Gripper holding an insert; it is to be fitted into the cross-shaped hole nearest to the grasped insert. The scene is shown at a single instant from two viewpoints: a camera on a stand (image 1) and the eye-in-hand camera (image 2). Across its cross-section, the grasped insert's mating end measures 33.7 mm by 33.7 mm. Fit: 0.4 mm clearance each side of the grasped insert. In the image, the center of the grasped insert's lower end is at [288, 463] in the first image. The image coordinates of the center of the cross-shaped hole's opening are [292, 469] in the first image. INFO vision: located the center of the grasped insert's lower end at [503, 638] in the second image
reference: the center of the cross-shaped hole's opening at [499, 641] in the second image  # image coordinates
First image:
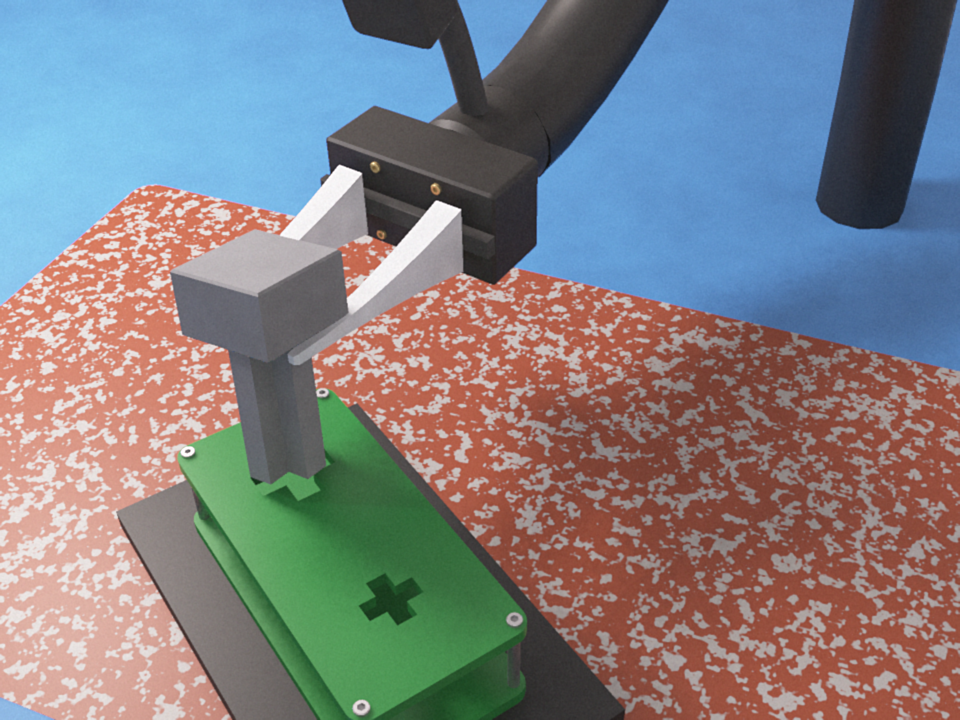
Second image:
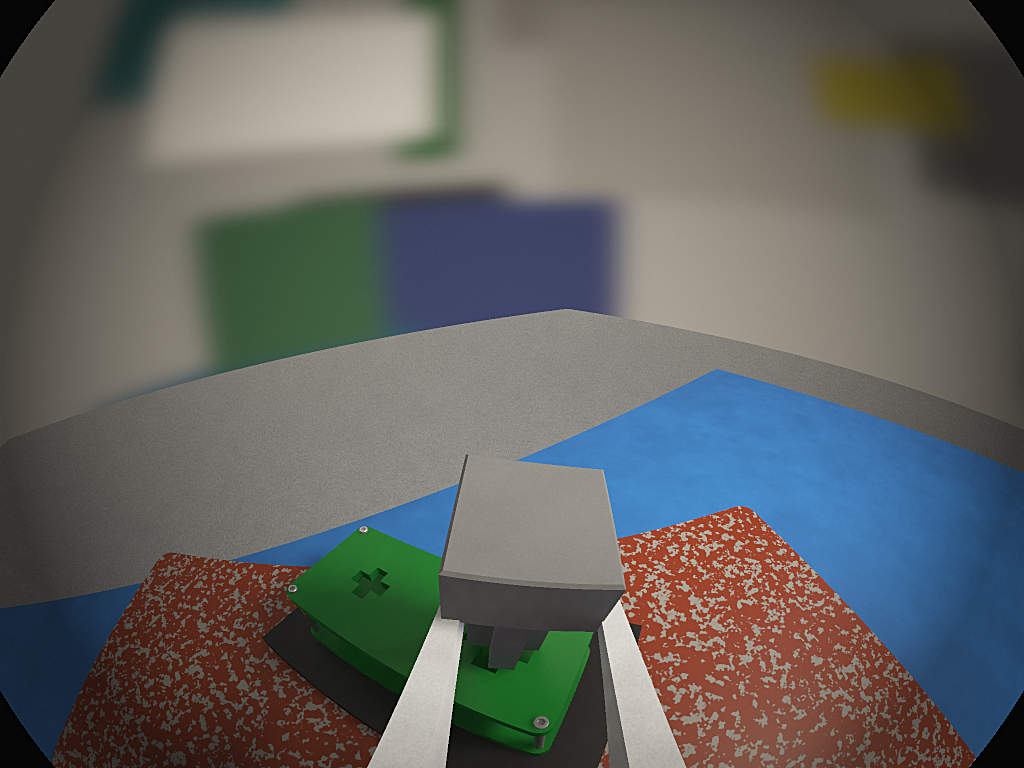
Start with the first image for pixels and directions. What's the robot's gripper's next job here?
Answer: Swing the insert's top 12.6° towards the camera, pivoting on its tip. Twist it 22.0° clockwise, as seen from its top. Move the insert 2 mm right and 1 mm towards the camera. Then push it straight in.
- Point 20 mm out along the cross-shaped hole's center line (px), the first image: [287, 437]
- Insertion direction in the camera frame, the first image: [0.01, 0.75, 0.66]
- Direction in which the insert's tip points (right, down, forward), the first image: [0.05, 0.88, 0.48]
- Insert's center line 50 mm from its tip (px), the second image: [516, 590]
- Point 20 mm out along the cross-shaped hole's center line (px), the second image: [497, 620]
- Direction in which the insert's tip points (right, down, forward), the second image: [-0.12, 0.87, 0.48]
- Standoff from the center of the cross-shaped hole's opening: 3 mm
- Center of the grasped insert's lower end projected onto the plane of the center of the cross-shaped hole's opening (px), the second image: [503, 641]
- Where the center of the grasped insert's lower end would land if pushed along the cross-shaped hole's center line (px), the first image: [289, 468]
